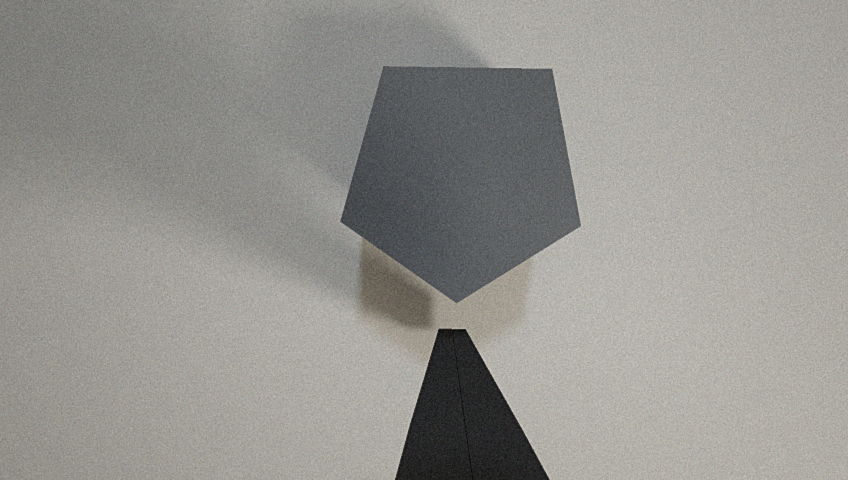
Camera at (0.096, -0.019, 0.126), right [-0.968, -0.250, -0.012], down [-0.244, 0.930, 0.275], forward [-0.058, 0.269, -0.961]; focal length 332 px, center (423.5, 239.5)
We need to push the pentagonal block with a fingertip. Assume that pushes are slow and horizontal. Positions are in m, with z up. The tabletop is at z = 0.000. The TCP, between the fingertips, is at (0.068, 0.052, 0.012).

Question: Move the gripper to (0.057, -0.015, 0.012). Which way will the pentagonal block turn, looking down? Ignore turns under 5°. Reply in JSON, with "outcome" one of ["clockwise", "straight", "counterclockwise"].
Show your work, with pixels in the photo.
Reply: The push goes from (451, 344) to (535, 186).
In the photo, it goes mostly up.
The center of mass is at (456, 178).
The push's line passes right of the center of mass.
Pushing up, right of the center of mass, turns it counterclockwise.
Answer: {"outcome": "counterclockwise"}

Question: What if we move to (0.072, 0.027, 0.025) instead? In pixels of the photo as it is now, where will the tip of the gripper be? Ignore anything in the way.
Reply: (463, 302)

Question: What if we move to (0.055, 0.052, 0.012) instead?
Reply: (483, 352)
